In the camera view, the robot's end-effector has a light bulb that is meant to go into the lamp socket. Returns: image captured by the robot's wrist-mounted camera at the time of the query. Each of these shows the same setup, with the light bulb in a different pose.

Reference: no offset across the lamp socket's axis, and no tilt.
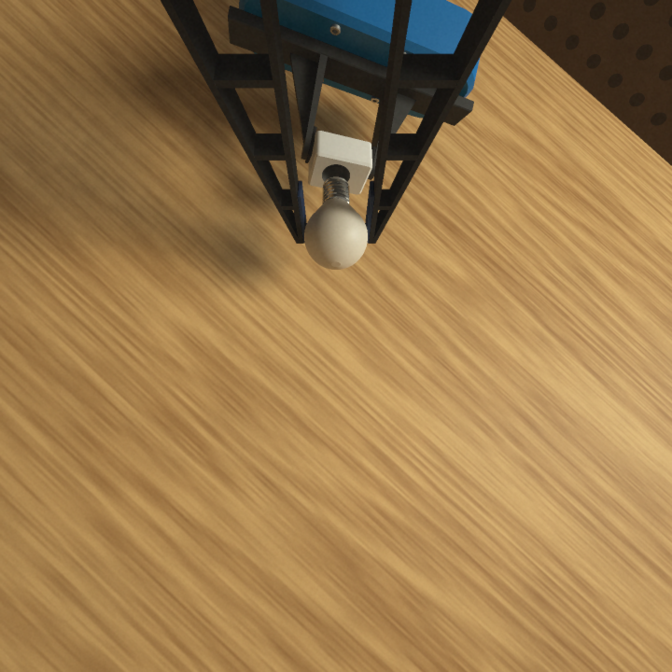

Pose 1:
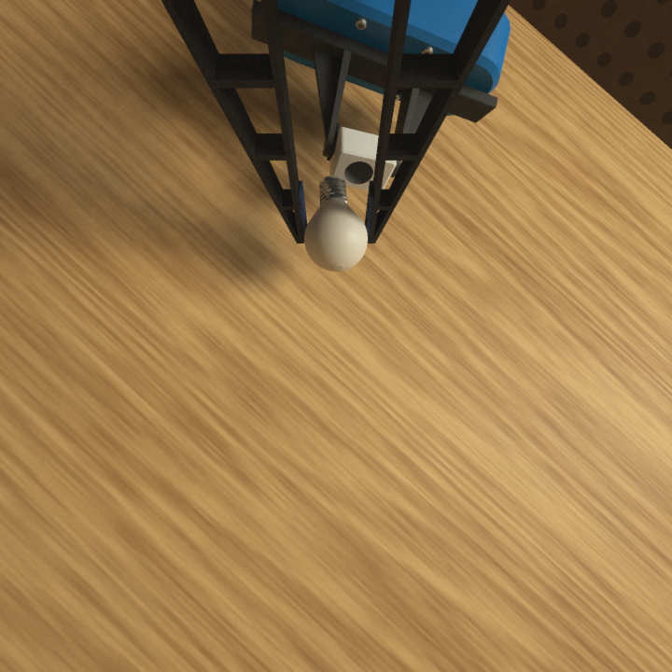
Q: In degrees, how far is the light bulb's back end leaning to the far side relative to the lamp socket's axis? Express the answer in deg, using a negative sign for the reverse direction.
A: +5
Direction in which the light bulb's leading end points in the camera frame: [-0.06, -0.96, 0.29]
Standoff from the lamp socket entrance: 6.9 mm

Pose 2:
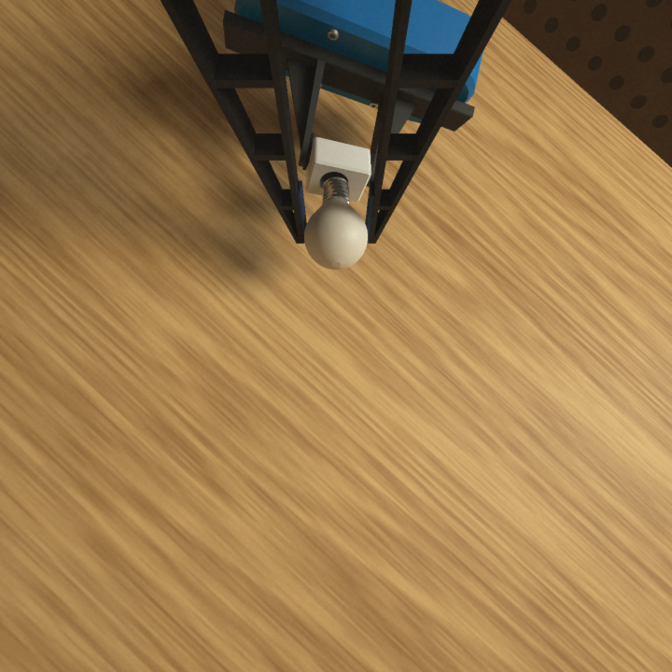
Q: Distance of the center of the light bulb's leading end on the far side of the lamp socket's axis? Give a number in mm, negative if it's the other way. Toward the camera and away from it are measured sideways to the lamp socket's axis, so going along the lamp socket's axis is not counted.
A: +1.4
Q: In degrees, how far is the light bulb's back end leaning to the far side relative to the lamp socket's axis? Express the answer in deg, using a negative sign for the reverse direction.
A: 0
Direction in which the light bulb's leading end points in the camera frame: [0.00, -0.93, 0.37]
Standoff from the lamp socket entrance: 0.8 mm

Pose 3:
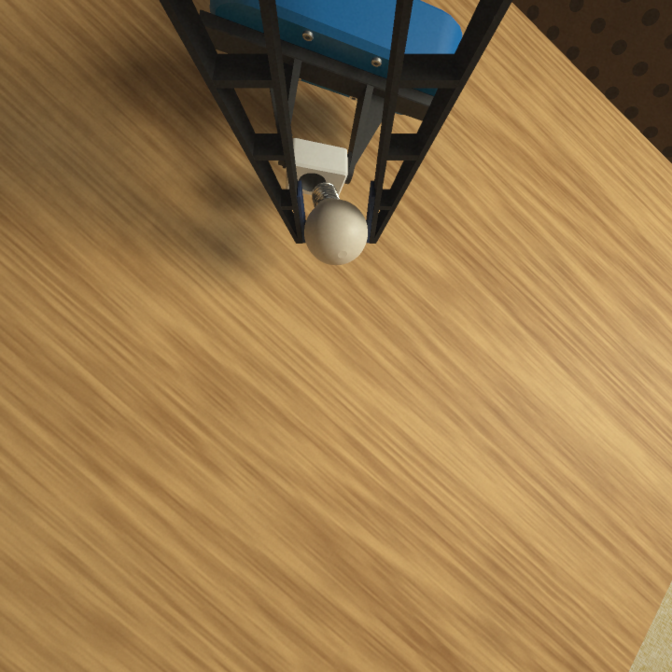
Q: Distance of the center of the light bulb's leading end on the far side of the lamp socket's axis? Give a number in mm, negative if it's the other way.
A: +0.1
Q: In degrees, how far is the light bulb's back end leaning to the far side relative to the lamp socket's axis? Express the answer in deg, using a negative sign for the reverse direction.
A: -19
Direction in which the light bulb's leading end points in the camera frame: [-0.20, -0.81, 0.55]
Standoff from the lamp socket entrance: 6.5 mm

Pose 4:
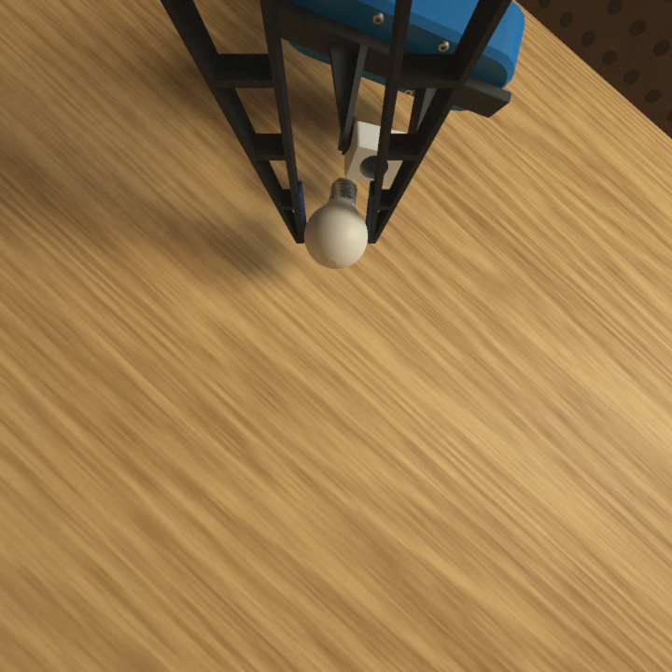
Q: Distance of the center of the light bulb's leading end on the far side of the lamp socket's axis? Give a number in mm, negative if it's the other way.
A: +2.6
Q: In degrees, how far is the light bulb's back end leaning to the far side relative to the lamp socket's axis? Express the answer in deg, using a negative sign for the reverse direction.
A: -3
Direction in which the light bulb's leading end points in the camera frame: [0.14, -0.91, 0.40]
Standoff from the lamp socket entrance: 9.8 mm

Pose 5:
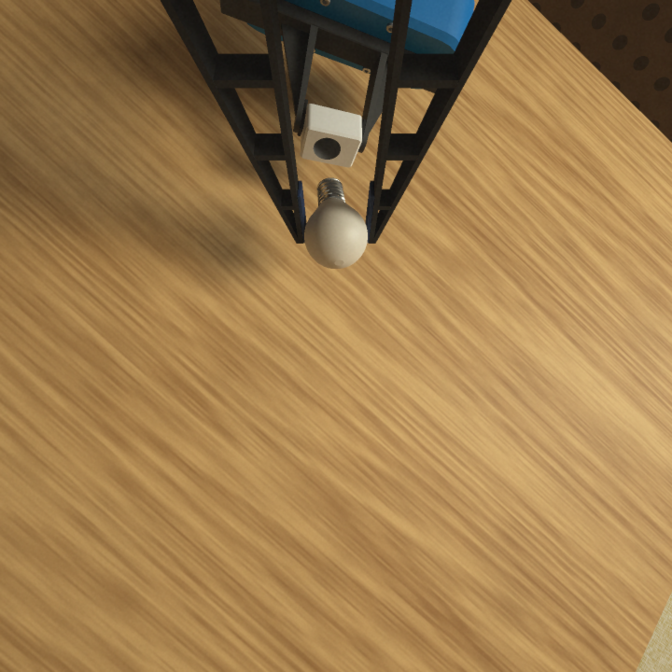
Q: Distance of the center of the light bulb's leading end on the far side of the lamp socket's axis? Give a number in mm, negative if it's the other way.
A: -0.6
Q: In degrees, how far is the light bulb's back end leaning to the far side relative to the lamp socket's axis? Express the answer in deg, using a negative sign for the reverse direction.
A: -7
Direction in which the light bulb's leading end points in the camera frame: [-0.10, -0.91, 0.41]
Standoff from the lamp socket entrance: 25.5 mm
